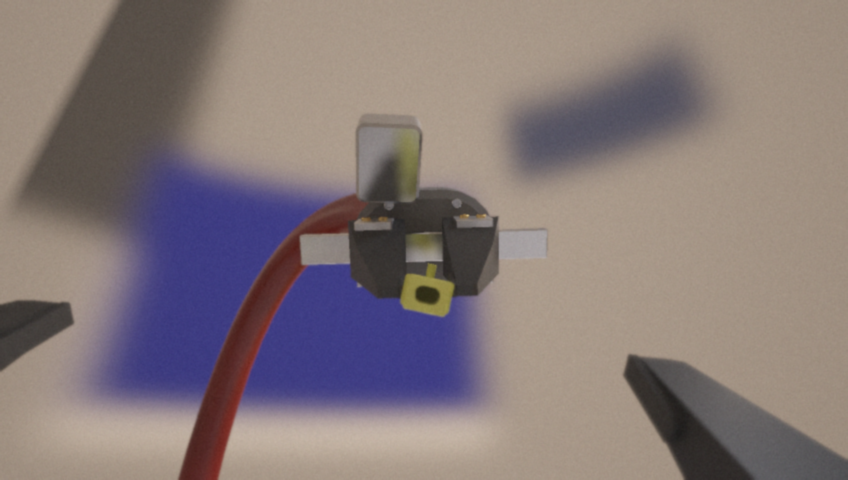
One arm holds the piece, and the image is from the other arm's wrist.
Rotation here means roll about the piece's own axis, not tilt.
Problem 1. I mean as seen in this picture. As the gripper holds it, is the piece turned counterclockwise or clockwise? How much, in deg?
14 degrees clockwise

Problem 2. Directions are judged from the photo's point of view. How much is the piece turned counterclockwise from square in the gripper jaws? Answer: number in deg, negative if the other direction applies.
-14
